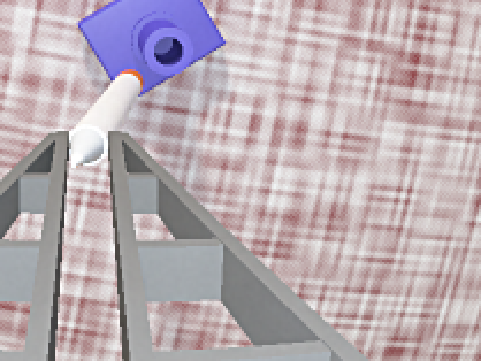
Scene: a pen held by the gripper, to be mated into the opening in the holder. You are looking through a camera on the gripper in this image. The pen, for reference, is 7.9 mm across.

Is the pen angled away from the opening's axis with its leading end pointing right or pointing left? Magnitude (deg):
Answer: 9° right
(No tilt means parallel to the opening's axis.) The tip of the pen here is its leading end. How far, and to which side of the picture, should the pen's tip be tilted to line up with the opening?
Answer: 9° to the left
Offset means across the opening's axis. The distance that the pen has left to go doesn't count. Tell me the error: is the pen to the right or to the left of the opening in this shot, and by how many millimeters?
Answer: To the left, 11.2 millimeters
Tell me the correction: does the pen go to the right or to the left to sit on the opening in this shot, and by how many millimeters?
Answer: To the right, 11.2 millimeters
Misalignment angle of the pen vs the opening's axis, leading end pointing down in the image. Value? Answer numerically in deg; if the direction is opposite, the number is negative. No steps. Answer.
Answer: 0
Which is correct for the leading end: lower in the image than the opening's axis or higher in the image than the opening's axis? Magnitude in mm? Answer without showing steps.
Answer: 8.6 mm lower
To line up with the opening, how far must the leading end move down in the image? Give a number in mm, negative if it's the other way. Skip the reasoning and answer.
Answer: -8.6
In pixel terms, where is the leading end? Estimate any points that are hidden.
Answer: [130, 82]
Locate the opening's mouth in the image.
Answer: [168, 51]
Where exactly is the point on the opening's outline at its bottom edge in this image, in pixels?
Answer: [168, 65]
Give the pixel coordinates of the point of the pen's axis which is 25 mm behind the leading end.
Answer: [120, 96]
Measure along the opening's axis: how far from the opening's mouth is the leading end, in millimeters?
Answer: Can't tell exactly from nearly end-on: about 0 to 14 mm. A look from the side would settle it.
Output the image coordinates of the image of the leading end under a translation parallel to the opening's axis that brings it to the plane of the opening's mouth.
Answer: [129, 80]
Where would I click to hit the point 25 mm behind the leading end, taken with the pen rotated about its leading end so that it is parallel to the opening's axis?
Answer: [135, 97]
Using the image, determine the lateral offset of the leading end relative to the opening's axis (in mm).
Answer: 14.2
